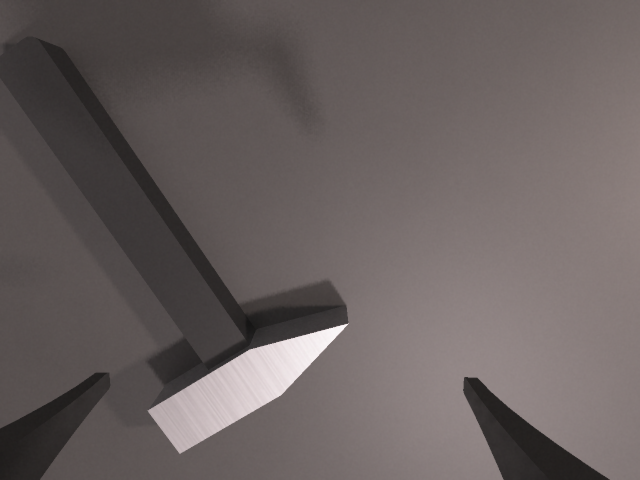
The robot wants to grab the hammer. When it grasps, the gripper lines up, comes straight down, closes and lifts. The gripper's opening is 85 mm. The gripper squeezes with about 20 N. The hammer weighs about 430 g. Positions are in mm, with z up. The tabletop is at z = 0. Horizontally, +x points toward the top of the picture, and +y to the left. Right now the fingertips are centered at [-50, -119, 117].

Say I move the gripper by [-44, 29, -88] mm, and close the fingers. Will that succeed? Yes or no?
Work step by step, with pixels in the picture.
Open fingertips: [141, 378] and [335, 380]
Their height above the table: 29 mm
Way in: clear.
Between the pads: nothing. They close 4 mm short of it.
Answer: No

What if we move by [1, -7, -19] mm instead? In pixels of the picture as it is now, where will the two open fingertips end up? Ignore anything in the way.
[165, 345] and [472, 349]

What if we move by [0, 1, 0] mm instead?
[104, 379] and [458, 383]

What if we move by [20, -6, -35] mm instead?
[176, 265] and [455, 267]

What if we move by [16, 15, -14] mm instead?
[73, 298] and [395, 301]

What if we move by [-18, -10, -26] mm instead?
[186, 395] and [470, 399]

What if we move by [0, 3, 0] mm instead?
[96, 379] and [450, 383]

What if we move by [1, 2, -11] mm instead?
[121, 354] and [444, 358]
